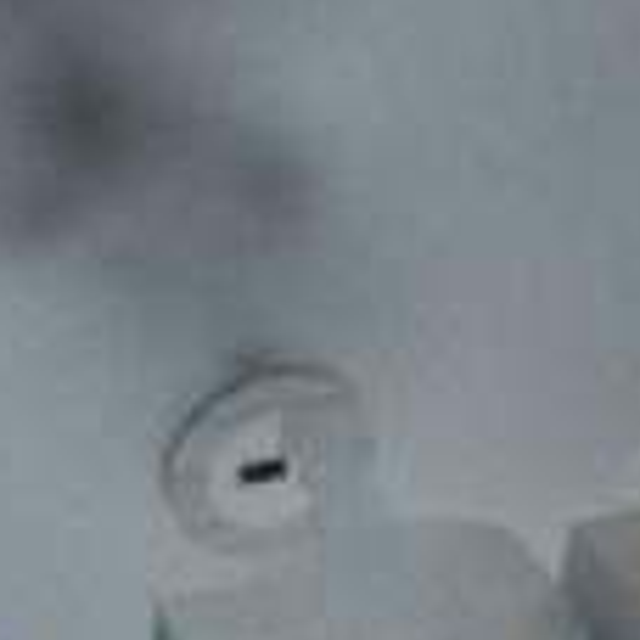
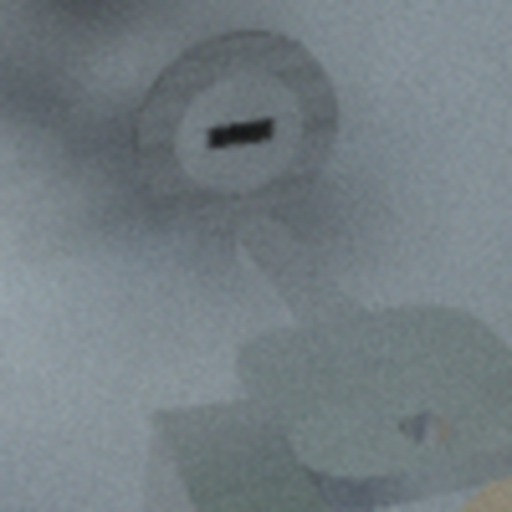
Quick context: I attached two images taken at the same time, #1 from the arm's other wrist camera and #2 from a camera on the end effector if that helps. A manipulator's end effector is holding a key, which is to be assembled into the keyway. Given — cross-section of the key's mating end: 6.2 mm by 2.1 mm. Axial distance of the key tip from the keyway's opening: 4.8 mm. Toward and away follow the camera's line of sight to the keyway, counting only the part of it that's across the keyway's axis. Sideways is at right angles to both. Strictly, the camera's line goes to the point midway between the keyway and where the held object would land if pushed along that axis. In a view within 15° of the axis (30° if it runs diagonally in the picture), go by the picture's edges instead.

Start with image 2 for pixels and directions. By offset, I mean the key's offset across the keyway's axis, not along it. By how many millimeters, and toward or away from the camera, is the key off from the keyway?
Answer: 6.5 mm away from the camera.
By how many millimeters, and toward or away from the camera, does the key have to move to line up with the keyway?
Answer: 6.5 mm toward the camera.
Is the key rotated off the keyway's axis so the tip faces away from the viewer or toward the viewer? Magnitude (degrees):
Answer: Toward, 2.0°
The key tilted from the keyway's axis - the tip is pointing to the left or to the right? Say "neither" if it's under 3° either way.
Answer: neither
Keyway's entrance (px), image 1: [273, 469]
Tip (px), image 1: [291, 424]
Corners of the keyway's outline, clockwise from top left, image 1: [238, 464], [308, 452], [306, 474], [237, 486]
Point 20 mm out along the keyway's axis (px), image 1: [348, 594]
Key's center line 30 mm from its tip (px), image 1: [409, 621]
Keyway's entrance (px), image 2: [239, 133]
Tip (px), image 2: [256, 226]
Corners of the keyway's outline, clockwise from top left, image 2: [206, 127], [273, 117], [272, 140], [206, 150]
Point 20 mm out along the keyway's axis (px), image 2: [313, 226]
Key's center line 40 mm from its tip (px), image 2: [443, 470]
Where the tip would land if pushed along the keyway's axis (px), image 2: [240, 205]
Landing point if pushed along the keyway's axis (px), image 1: [274, 398]
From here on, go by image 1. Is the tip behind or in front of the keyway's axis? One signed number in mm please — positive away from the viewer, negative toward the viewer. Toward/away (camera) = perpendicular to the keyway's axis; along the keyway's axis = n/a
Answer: -6.7
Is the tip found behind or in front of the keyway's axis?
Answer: In front
